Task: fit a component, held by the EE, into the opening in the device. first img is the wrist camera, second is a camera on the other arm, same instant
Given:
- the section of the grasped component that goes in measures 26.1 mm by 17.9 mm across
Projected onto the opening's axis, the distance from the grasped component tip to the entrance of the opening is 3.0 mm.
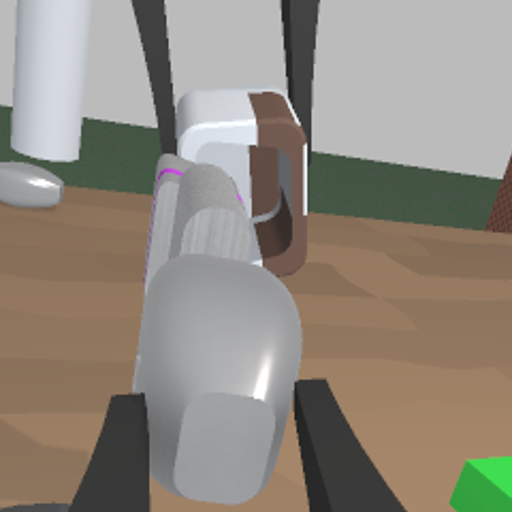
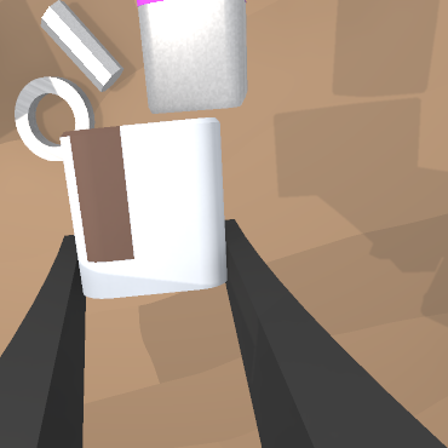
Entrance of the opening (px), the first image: (245, 206)
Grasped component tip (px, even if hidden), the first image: (190, 218)
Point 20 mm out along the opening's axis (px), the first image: (253, 240)
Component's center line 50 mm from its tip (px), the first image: (200, 289)
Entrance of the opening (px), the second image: (139, 126)
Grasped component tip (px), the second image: (200, 105)
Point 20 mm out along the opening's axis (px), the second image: (128, 15)
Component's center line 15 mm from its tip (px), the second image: (195, 20)
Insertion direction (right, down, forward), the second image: [0.09, 0.94, 0.32]
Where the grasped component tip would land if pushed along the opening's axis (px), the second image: (201, 120)
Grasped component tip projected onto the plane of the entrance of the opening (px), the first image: (190, 213)
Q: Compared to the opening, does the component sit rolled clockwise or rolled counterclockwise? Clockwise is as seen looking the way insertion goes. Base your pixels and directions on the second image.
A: Clockwise
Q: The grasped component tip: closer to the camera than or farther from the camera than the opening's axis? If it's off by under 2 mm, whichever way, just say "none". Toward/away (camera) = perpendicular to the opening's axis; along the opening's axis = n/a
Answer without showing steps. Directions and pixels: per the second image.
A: none
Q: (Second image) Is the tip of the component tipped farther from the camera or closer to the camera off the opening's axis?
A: Farther
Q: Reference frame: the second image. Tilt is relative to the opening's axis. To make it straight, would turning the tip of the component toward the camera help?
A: Yes
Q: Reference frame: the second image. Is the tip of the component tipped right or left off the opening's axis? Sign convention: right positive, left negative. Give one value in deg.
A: 1
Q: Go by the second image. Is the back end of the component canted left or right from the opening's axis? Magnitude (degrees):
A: Left, 1 degree
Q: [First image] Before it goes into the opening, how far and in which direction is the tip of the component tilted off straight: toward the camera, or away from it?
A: 7° away from the camera
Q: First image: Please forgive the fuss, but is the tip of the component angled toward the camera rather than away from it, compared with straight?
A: No
